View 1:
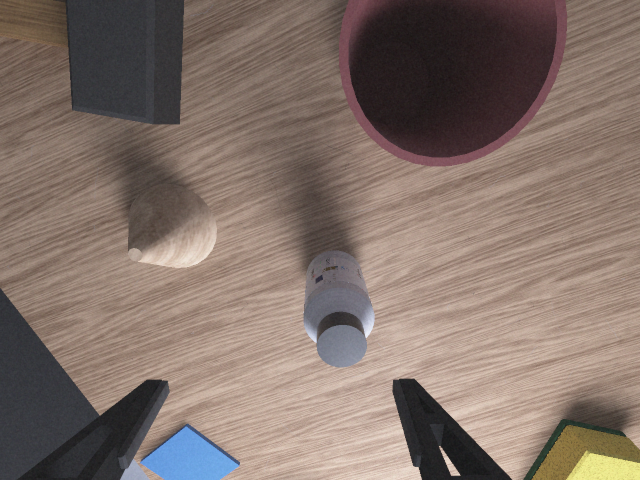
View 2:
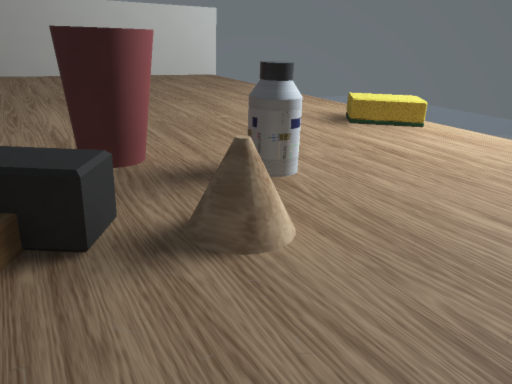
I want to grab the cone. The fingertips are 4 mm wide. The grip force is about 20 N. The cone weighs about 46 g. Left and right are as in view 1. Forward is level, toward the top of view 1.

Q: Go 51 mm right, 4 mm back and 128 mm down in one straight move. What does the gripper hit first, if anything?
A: Nothing
